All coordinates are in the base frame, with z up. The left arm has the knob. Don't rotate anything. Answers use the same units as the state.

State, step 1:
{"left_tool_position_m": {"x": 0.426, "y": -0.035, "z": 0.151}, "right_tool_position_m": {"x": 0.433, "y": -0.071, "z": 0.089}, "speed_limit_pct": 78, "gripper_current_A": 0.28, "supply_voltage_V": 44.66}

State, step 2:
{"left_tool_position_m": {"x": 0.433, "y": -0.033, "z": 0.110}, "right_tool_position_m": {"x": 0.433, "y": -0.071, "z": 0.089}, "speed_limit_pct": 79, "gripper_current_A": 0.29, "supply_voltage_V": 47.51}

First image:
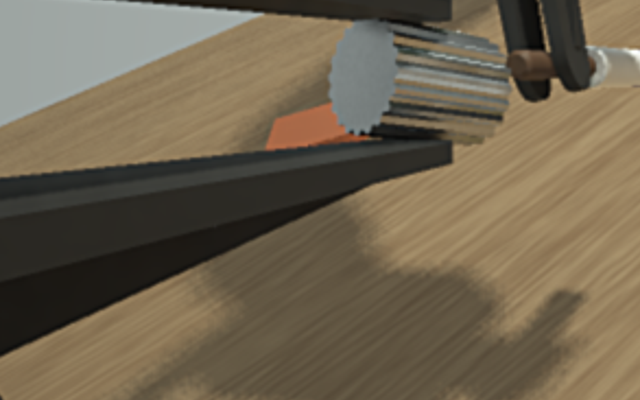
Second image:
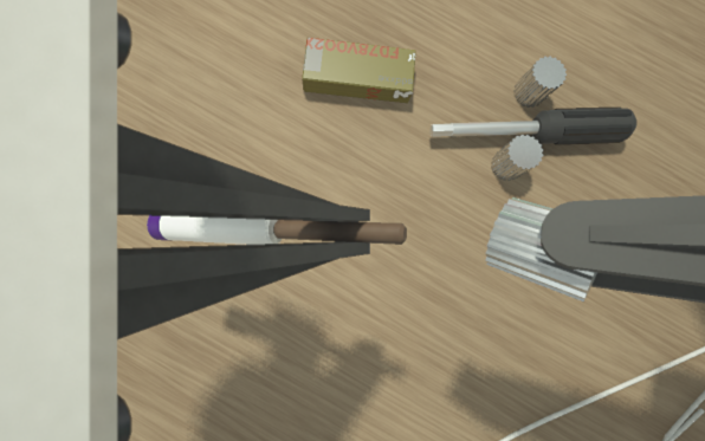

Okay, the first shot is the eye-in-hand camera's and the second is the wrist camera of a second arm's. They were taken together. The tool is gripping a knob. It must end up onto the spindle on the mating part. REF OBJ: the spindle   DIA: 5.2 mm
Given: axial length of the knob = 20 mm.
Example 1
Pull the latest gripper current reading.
0.29 A
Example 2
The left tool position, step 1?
{"x": 0.426, "y": -0.035, "z": 0.151}
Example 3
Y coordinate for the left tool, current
-0.033
